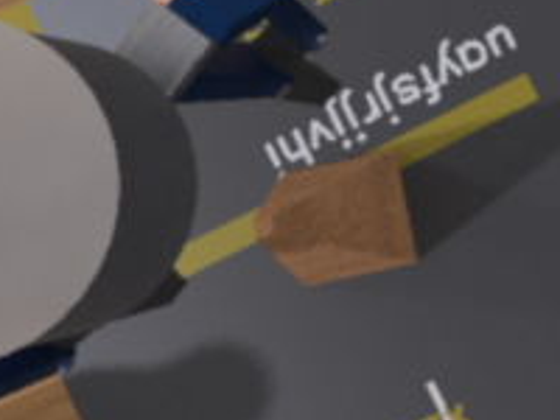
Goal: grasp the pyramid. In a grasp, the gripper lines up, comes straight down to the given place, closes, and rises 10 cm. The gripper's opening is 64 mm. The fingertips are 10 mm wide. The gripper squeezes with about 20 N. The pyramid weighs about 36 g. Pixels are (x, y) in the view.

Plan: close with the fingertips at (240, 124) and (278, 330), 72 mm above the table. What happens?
It's held firmly, and lifts cleanly.
